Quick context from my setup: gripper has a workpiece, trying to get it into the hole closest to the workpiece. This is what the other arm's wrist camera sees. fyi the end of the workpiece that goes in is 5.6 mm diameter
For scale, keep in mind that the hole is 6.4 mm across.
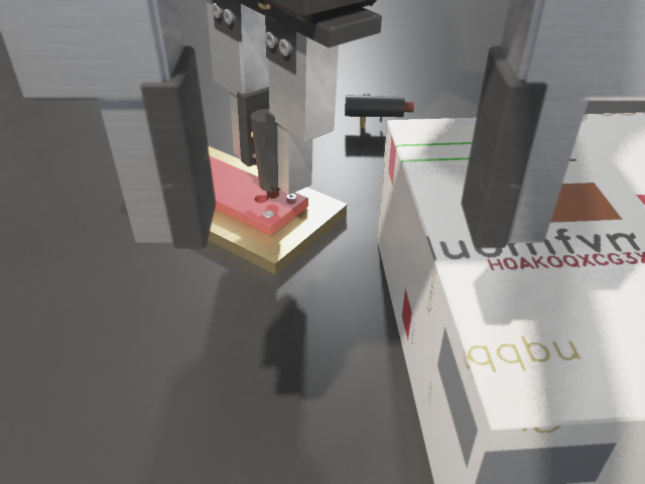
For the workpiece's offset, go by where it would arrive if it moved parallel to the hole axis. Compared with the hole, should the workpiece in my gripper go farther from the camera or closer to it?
It should go farther from the camera.
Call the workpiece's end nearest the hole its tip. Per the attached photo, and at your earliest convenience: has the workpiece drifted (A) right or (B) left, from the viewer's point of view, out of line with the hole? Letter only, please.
A
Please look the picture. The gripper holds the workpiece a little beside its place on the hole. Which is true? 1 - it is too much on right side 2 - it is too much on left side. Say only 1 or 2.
1
